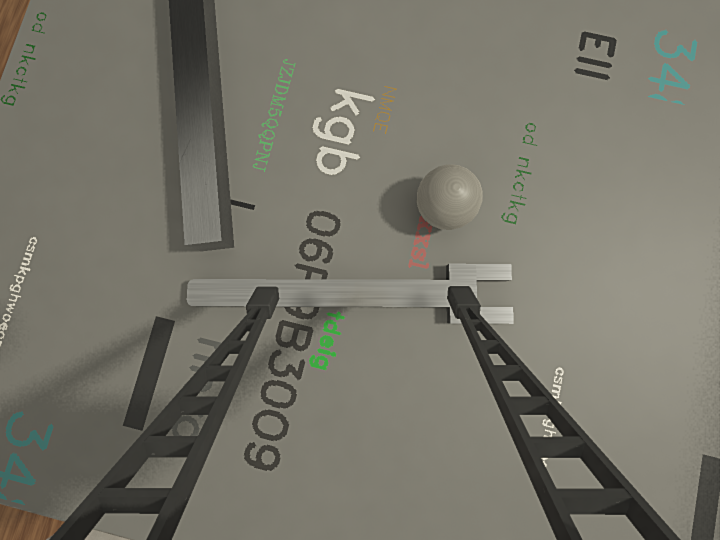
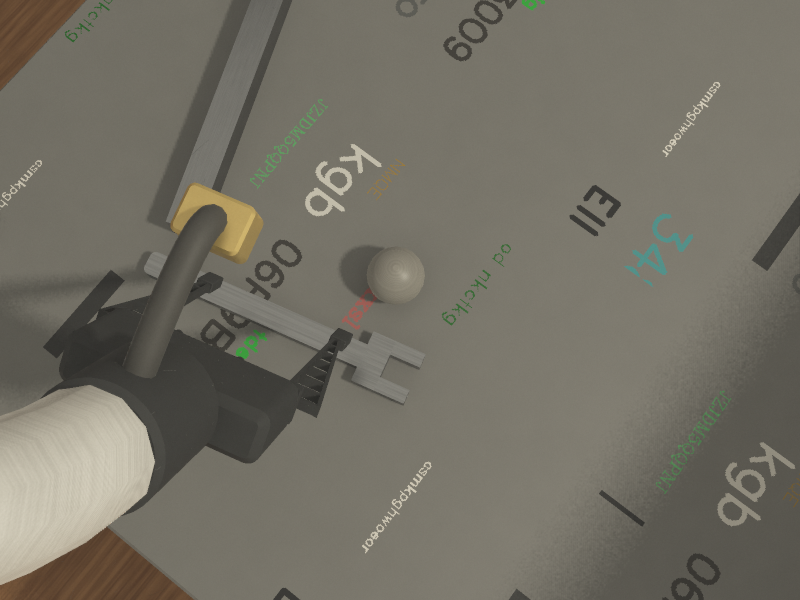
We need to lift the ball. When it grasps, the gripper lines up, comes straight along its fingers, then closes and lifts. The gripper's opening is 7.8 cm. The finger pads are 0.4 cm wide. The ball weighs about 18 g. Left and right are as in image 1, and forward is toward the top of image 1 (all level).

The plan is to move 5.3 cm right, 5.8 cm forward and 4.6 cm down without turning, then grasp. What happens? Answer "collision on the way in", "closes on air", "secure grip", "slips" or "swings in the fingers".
secure grip
